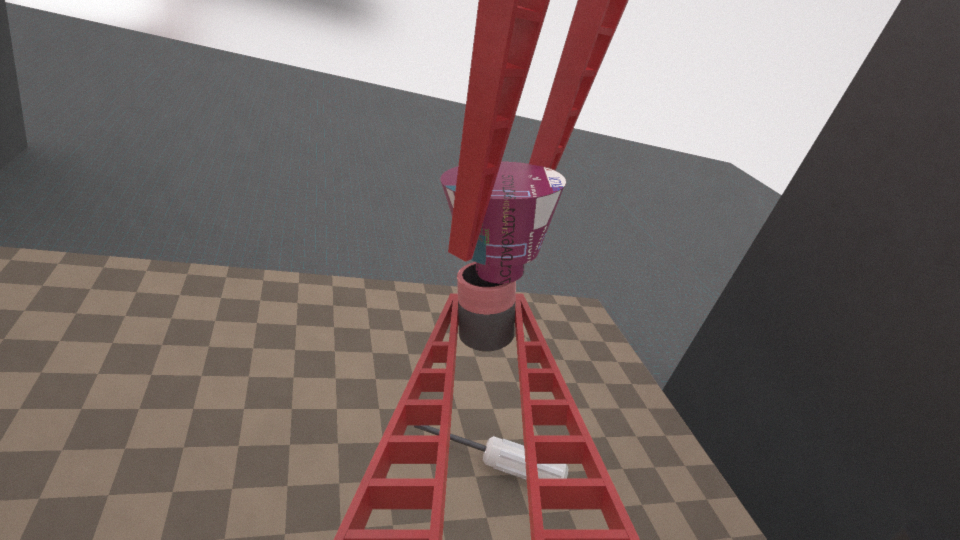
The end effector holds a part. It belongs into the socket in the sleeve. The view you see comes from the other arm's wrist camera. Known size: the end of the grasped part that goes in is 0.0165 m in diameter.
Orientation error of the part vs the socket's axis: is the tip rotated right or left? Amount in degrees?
0.8° left
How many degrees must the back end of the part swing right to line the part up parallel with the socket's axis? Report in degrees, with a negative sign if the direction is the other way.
-0.8
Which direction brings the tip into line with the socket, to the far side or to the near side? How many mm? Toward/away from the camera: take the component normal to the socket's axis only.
0 mm
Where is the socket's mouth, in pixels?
(486, 274)
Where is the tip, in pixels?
(500, 272)
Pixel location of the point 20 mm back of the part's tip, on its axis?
(501, 218)
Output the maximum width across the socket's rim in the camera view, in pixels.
49
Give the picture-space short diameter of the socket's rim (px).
25
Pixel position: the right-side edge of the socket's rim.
(511, 274)
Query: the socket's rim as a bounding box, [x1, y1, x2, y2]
[462, 262, 511, 287]
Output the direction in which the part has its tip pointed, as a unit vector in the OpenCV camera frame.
[-0.02, 0.89, 0.45]
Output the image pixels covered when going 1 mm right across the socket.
2.9
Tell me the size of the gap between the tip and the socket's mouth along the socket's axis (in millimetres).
1
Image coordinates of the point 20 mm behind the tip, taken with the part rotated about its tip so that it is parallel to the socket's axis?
(500, 219)
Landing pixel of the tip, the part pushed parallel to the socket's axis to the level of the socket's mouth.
(500, 273)
